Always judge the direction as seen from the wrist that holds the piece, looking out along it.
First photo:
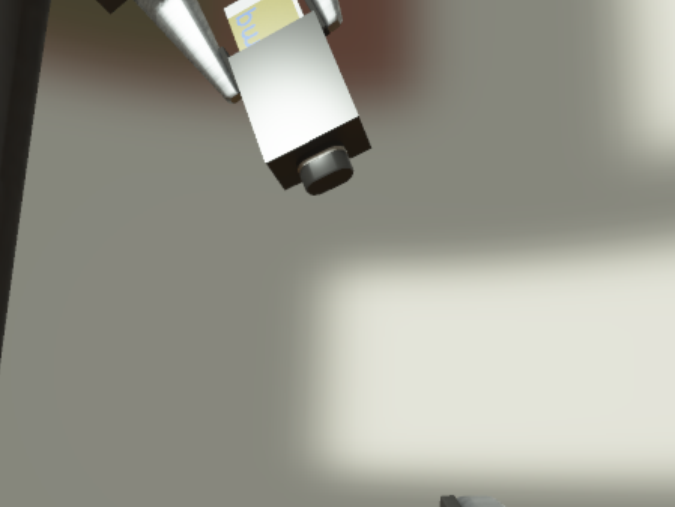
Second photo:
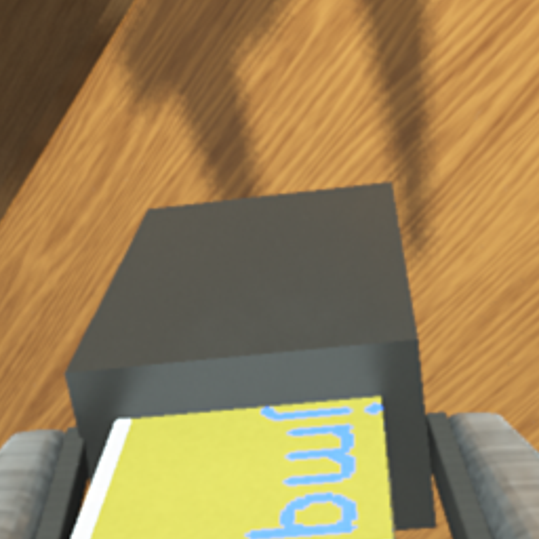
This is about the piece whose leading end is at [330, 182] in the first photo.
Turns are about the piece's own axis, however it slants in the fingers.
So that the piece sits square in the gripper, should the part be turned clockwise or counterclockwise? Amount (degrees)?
6 degrees clockwise
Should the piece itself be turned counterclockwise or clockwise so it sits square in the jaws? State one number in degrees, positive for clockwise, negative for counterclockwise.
6
